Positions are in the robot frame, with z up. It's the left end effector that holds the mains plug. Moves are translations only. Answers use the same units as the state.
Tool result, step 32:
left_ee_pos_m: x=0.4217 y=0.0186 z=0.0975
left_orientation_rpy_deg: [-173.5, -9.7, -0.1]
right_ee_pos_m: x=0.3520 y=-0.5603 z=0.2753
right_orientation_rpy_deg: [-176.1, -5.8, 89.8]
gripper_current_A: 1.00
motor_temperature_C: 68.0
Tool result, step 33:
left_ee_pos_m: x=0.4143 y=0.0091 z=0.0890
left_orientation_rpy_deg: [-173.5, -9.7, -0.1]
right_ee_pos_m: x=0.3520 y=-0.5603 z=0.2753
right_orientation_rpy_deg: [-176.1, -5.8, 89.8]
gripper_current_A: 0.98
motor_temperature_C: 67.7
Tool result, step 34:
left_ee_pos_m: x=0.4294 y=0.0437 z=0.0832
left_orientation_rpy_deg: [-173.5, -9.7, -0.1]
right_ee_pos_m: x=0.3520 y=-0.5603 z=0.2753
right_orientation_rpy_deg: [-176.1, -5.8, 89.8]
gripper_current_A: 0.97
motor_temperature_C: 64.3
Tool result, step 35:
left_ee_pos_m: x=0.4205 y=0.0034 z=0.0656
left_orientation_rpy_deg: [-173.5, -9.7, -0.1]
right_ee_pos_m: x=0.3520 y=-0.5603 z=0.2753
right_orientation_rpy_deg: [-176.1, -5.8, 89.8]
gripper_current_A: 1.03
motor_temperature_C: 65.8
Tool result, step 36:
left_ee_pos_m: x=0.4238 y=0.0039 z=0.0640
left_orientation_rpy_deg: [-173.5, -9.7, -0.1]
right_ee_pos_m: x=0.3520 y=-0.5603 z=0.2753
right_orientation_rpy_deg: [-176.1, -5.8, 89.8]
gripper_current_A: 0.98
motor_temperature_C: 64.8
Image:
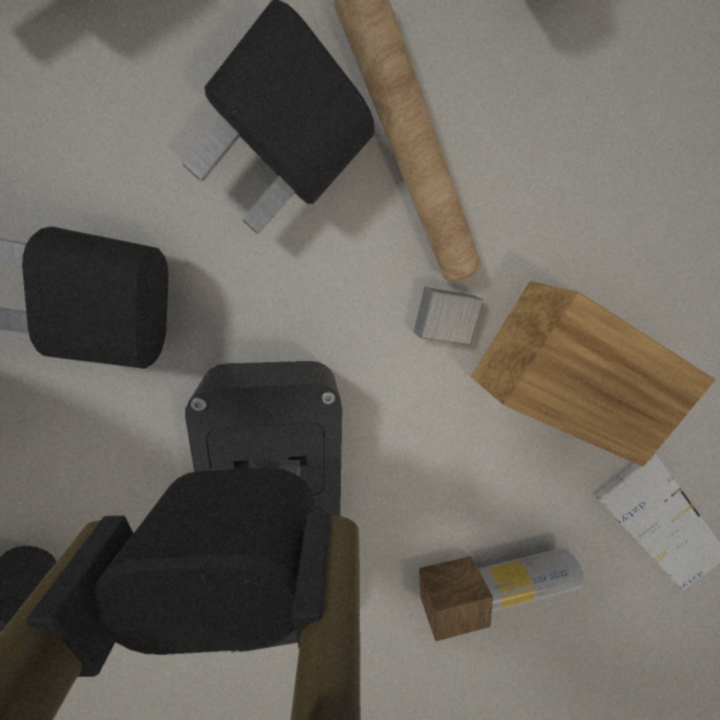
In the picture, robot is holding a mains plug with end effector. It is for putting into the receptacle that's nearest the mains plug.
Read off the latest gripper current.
0.98 A
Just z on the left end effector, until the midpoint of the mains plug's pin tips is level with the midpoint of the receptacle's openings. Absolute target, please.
x=0.4238 y=0.0039 z=0.0490
